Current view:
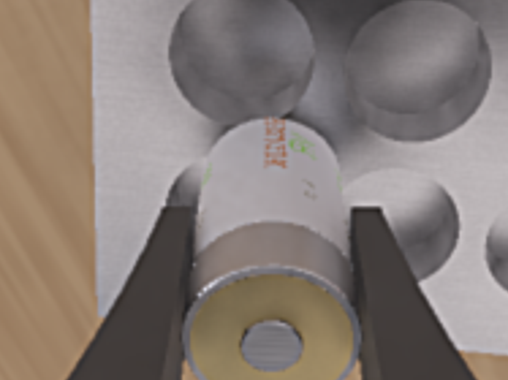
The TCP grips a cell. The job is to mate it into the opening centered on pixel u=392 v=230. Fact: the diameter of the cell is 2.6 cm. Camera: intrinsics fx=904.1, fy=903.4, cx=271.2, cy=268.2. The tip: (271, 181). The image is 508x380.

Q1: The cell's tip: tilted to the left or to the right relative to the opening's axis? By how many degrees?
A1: left, 3°

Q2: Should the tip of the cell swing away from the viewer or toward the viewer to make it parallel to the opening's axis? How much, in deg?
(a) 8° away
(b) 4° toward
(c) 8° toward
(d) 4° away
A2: d

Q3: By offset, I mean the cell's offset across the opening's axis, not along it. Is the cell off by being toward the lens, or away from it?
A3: Toward the lens, 12.2 mm.
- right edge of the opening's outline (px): (459, 229)
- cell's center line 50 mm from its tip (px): (271, 342)
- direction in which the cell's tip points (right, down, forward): [0.00, -0.54, 0.84]
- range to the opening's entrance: 18.0 cm
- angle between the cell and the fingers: 0°
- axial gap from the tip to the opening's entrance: 2.5 mm
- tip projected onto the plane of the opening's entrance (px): (272, 176)
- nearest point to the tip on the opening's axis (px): (392, 236)
